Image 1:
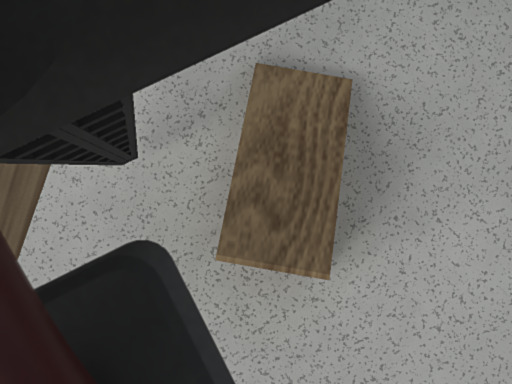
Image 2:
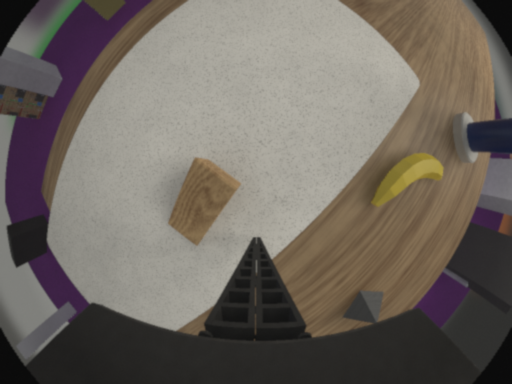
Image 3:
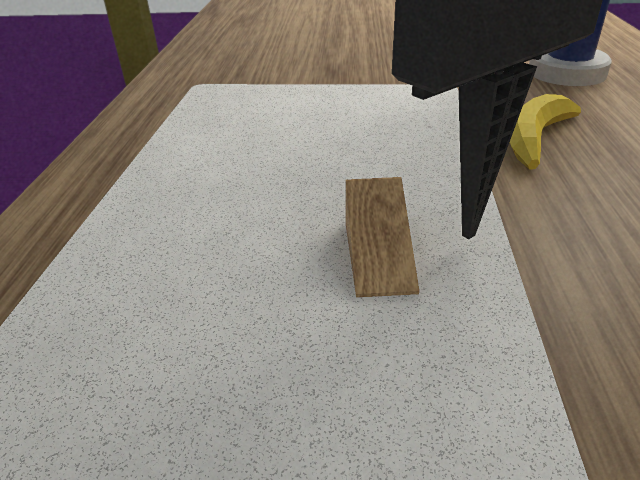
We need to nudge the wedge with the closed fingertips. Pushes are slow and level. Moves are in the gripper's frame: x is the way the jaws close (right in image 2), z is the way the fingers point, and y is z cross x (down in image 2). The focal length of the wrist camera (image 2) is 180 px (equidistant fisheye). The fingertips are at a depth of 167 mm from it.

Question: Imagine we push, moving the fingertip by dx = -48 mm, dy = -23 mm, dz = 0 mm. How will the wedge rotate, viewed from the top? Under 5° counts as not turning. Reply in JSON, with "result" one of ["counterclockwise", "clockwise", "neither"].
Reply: {"result": "clockwise"}
